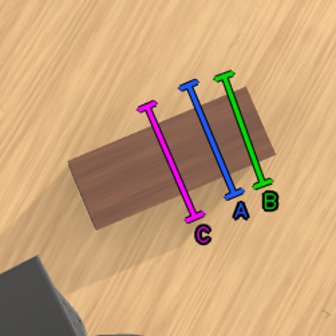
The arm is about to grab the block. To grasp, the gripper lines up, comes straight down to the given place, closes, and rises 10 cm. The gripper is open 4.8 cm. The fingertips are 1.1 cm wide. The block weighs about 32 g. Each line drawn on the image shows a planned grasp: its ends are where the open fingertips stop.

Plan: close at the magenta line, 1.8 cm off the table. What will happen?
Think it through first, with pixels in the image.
Open fingertips: (147, 106) and (194, 217)
Way in: clear.
The fingers overlap it by 0.6 cm from their tips.
Width at the pads: 2.8 cm
Once gripped, the pads press on it head-on.
Weight: about 32 g
Center of mass: (167, 160), 0.0 cm horizontally from the middle of where it's gripped
The pads can hold that.
Answer: It's held firmly, and lifts cleanly.
